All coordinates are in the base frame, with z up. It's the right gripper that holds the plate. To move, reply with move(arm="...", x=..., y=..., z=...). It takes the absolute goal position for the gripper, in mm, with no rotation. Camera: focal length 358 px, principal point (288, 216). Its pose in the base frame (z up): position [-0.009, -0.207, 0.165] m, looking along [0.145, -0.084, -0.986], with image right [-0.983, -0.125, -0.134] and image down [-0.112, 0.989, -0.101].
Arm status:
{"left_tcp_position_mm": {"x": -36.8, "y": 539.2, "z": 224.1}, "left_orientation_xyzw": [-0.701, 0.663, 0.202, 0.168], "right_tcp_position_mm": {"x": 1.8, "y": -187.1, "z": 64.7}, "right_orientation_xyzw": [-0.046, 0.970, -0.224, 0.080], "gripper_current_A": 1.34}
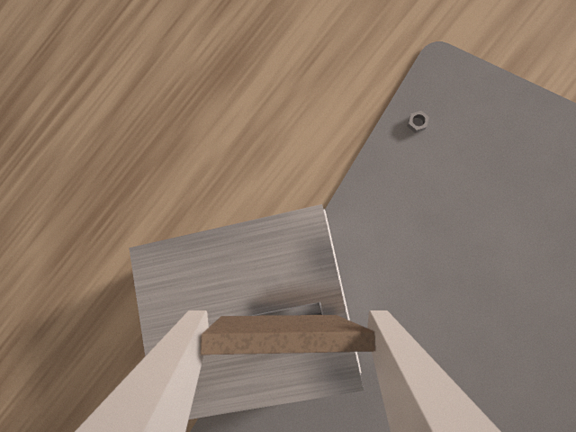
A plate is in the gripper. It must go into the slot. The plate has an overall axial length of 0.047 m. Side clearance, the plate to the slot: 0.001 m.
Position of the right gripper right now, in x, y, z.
{"x": 1.8, "y": -187.1, "z": 64.7}
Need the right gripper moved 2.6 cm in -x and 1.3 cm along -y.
move(arm="right", x=-24.2, y=-200.1, z=64.7)
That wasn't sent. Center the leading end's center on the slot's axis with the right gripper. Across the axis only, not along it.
move(arm="right", x=8.5, y=-183.5, z=64.7)
